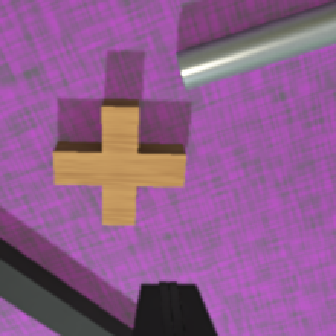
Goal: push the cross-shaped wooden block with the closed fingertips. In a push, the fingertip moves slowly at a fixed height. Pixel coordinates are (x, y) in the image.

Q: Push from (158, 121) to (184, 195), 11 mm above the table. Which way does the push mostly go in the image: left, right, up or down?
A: down

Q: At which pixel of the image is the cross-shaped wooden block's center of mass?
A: (120, 163)

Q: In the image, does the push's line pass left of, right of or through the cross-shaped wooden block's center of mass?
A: Right of it

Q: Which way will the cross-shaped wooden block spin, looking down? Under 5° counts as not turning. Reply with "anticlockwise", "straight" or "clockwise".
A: clockwise
